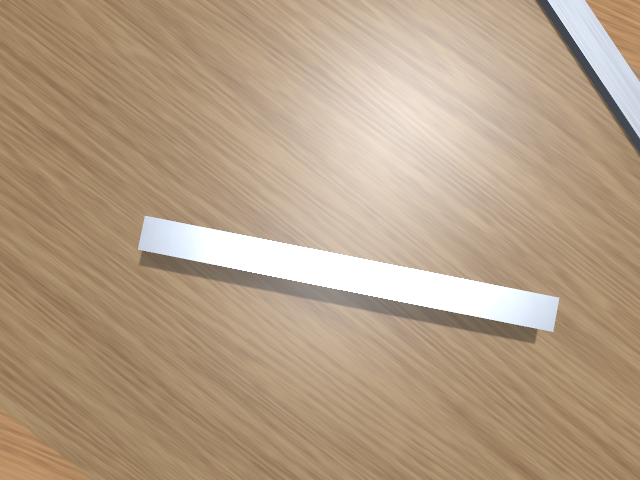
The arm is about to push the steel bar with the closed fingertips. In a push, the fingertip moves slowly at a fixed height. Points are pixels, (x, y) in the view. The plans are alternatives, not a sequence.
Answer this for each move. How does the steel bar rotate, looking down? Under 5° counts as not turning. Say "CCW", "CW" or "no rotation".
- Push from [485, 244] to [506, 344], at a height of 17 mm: CW
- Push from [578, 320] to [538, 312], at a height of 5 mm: no rotation
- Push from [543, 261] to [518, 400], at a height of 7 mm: CW
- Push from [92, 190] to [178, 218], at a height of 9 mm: no rotation
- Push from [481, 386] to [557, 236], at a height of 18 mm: CCW
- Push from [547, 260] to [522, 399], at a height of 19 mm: CW
